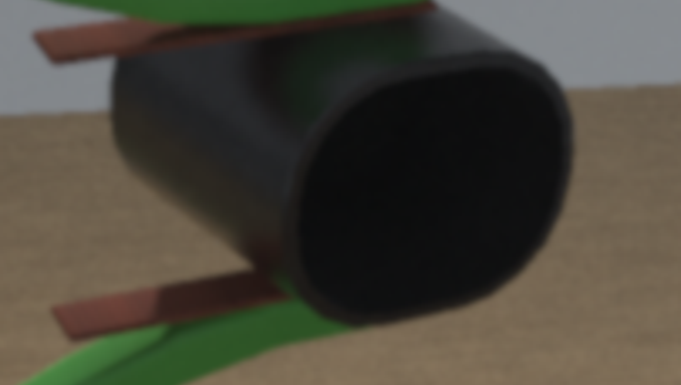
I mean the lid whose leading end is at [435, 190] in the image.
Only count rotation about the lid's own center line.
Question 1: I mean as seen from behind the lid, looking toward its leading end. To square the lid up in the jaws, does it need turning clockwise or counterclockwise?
clockwise
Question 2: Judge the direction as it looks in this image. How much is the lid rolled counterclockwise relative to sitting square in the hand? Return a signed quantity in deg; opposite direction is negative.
-5.6
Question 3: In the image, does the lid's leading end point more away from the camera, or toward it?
toward
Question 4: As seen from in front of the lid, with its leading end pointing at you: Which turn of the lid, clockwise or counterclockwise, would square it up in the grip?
counterclockwise
